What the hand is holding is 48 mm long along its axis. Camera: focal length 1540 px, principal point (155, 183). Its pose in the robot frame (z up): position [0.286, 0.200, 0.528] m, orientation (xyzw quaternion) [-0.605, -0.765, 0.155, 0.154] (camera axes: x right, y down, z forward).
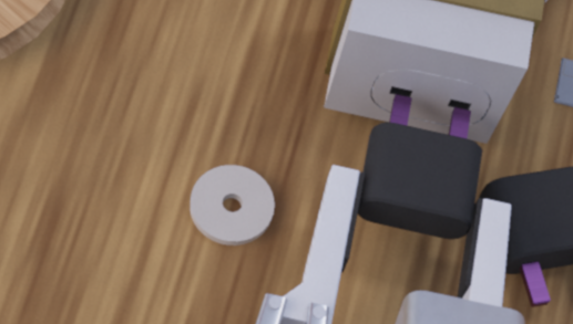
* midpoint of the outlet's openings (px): (430, 98)
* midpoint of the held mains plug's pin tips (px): (432, 104)
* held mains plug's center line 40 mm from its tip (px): (416, 200)
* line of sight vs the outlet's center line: 60 degrees
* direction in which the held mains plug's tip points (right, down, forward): [0.22, -0.88, 0.42]
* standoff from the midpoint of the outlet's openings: 3 mm
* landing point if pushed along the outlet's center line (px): (433, 97)
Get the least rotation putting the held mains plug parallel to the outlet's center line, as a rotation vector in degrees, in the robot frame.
[0, 0, 0]
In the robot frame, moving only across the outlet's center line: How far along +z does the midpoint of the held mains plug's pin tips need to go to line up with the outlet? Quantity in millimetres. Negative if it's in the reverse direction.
-1
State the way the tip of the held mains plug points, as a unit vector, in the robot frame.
[-1.00, 0.00, 0.00]
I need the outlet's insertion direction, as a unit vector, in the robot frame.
[-1.00, 0.00, 0.00]
